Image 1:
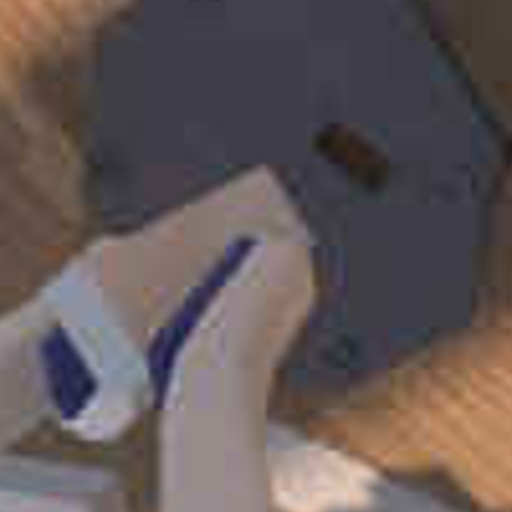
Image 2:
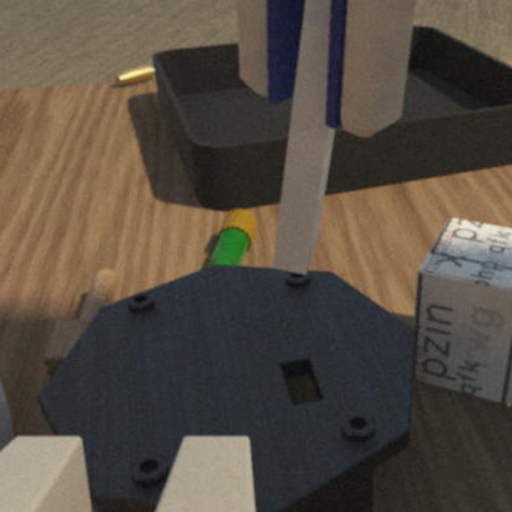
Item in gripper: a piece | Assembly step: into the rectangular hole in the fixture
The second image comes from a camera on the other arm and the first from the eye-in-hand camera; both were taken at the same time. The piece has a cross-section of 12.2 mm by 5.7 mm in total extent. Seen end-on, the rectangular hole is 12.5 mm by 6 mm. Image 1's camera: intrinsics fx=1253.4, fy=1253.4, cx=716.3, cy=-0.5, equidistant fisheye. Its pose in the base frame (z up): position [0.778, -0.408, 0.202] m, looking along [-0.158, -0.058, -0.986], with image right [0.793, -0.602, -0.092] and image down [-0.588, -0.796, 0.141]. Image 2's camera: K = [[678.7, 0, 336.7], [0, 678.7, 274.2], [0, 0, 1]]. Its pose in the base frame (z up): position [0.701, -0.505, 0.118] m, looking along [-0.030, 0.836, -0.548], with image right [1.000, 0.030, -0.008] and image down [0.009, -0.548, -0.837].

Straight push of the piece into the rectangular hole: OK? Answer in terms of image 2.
No. Tilt the piece's back end 9.4° left, pivoting on its tip. Twist it 22.7° counterclockwise, as seen from its back end. Then slide it straight in.
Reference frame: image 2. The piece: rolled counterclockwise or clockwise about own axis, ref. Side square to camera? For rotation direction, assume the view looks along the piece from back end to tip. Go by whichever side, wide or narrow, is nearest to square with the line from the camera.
clockwise
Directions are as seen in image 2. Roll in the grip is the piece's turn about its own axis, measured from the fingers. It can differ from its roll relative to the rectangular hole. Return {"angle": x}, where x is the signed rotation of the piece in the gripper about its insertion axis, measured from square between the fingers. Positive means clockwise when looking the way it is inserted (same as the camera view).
{"angle": -29.6}
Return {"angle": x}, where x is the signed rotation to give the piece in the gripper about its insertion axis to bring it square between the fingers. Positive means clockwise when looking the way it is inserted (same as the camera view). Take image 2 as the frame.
{"angle": 29.6}
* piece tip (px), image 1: (273, 214)
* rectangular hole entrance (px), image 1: (352, 157)
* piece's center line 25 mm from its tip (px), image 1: (207, 257)
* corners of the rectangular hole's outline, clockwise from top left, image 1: (330, 118), (393, 167), (374, 196), (311, 148)
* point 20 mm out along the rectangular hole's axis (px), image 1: (300, 194)
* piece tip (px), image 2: (295, 253)
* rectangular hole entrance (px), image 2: (301, 380)
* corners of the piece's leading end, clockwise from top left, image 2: (286, 233), (317, 239), (306, 274), (272, 267)
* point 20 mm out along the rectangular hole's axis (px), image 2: (297, 297)
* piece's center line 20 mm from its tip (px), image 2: (311, 146)
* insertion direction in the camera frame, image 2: [0.01, 0.84, 0.55]
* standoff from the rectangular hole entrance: 29.5 mm
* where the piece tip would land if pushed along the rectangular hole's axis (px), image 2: (302, 380)
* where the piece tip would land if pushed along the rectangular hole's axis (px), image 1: (353, 157)
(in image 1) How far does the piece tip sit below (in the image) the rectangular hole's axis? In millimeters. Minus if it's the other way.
-0.1
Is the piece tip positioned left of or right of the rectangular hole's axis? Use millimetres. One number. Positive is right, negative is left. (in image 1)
0.1
